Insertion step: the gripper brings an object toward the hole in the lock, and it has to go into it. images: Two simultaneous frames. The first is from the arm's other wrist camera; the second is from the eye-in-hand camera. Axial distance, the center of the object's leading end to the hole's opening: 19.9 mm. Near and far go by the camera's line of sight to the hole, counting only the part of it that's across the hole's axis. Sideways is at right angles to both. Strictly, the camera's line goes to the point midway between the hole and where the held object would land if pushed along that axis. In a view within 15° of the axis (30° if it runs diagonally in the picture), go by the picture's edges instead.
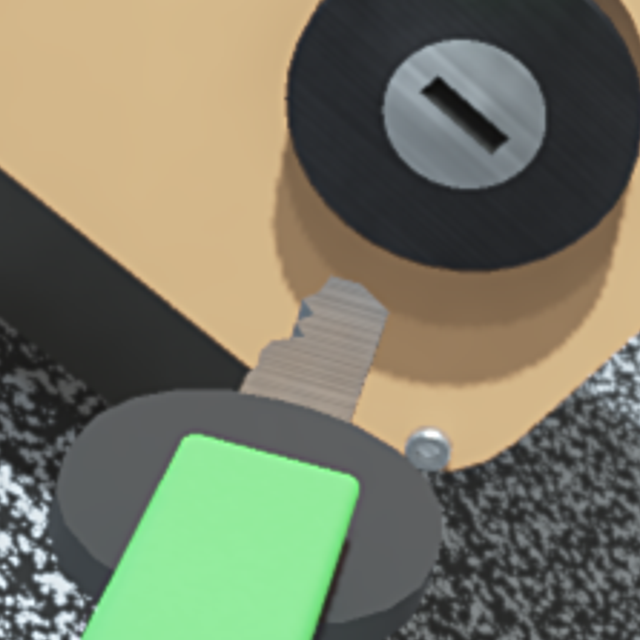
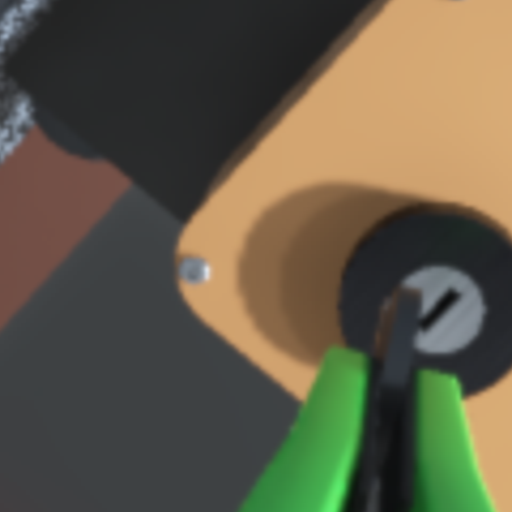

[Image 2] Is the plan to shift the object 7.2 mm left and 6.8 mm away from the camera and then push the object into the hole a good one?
No. That move goes the wrong way. Roll the object 27 deg clockwise, as seen from its rear end. Move the object 7.2 mm right and 6.8 mm away from the camera. Then slide it straight in.
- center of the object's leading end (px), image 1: (343, 290)
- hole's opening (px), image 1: (465, 115)
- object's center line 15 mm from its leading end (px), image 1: (304, 384)
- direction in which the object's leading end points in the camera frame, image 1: [-0.03, -0.38, 0.93]
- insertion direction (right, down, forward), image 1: [-0.03, -0.38, 0.93]
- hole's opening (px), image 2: (438, 310)
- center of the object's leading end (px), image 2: (389, 306)
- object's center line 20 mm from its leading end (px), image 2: (386, 353)
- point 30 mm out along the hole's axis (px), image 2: (440, 377)
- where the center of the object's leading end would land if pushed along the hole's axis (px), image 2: (392, 266)
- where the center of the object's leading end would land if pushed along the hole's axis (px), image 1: (385, 185)
